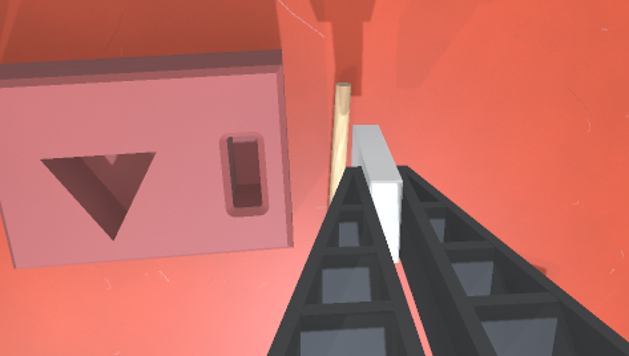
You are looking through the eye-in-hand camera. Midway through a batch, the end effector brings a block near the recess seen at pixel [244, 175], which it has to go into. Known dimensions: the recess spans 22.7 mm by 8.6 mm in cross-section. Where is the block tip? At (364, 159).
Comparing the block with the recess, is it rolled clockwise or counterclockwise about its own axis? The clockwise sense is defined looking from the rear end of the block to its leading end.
clockwise

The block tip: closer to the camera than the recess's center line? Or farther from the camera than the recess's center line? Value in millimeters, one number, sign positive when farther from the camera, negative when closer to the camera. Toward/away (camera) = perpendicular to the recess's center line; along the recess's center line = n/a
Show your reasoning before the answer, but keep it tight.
Leading end at (364, 159), recess at (244, 175)
Gap along the axis ≈ 2.2 mm
Pushed straight in, it lands at (363, 156)
Its miss has a component of 6.9 px closer to the camera
Scale that way ≈ 3.16 px/mm
Offset = 6.9 / 3.16 = 2.2 mm
Answer: -2.2

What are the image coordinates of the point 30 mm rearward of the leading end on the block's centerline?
(380, 210)

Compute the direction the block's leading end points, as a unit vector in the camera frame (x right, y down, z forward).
[-0.08, -0.31, 0.95]

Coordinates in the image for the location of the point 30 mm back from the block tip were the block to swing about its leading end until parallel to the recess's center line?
(381, 210)
